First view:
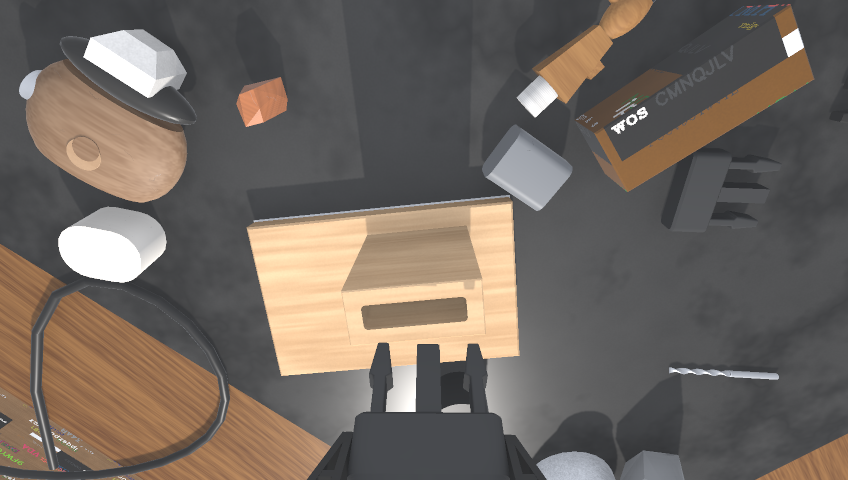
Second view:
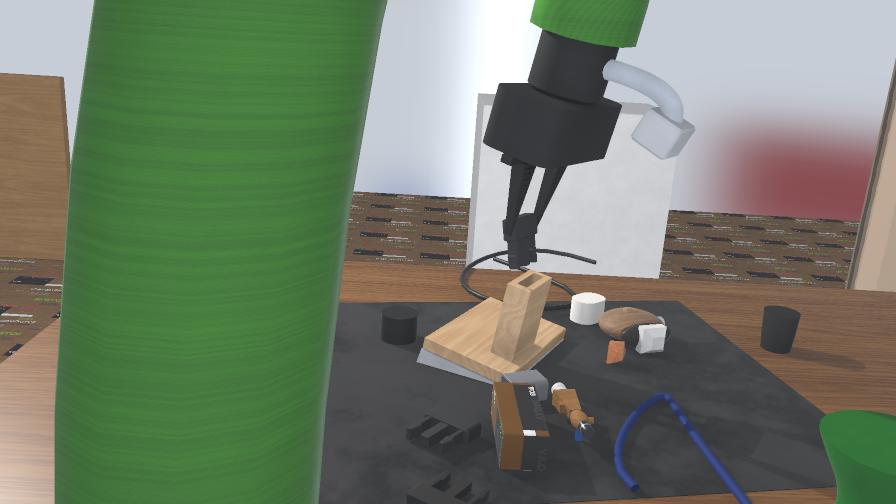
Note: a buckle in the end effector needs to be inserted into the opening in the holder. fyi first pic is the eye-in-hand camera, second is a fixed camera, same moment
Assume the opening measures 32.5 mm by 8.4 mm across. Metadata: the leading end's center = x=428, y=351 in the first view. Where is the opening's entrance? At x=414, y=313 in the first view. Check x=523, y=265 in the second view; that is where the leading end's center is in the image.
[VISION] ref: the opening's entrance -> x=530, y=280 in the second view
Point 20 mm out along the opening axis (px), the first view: x=412, y=348
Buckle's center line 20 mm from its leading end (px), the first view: x=428, y=415
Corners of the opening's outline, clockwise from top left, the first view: x=360, y=306, x=466, y=296, x=468, y=321, x=364, y=330
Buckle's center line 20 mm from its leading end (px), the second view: x=521, y=239
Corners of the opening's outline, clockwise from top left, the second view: x=516, y=283, x=533, y=272, x=543, y=276, x=527, y=287
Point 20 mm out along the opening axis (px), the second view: x=536, y=256
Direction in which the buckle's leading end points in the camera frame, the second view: [0.09, 0.98, 0.17]
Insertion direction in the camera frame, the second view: [-0.20, 0.91, 0.35]
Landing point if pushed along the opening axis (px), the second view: x=520, y=277
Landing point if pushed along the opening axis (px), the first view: x=428, y=333
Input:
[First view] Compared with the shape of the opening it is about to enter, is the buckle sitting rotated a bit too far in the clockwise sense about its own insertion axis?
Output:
Yes
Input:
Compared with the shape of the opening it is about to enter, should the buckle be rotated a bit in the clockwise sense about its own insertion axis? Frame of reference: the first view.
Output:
No
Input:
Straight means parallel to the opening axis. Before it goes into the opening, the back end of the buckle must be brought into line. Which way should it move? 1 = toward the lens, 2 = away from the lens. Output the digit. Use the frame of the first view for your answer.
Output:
1
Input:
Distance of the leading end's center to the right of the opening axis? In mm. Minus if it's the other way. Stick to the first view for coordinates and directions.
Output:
5
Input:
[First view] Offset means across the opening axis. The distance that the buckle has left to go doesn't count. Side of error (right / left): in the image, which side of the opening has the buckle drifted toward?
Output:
Right
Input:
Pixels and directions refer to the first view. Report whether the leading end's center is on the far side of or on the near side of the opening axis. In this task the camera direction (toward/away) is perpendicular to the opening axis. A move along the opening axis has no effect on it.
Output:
Far side
